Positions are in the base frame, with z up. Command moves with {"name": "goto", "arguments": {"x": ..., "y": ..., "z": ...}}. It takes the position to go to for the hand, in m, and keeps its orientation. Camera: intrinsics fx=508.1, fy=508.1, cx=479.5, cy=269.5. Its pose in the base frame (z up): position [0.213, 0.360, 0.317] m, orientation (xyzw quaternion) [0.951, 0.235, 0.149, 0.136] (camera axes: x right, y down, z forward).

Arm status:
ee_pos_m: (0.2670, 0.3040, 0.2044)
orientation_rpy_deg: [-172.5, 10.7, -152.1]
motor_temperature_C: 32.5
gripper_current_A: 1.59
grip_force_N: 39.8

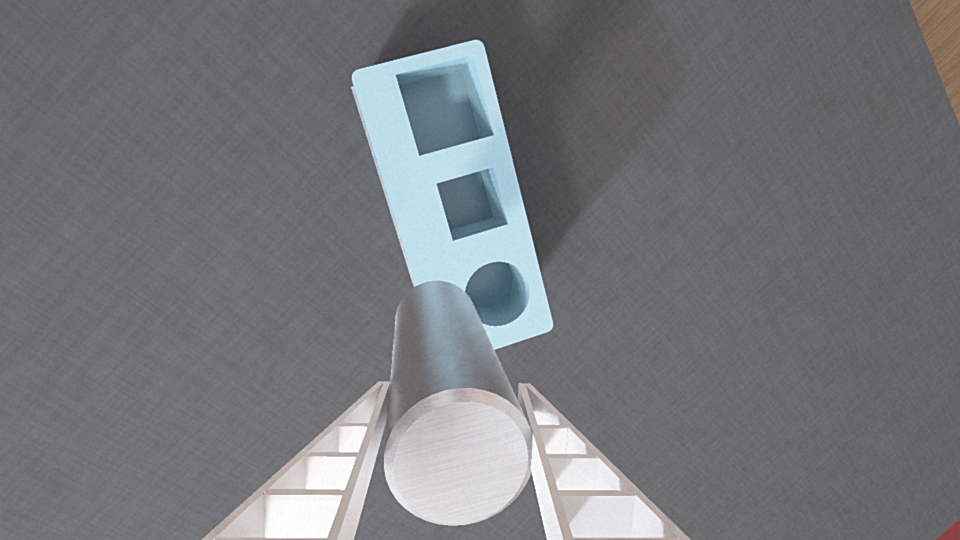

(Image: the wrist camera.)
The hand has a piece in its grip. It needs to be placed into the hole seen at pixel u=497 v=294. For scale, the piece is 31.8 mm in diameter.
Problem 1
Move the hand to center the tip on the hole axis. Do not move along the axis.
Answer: {"name": "goto", "arguments": {"x": 0.3046, "y": 0.3162, "z": 0.2070}}
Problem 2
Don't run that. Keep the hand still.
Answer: {"name": "goto", "arguments": {"x": 0.2670, "y": 0.3040, "z": 0.2044}}
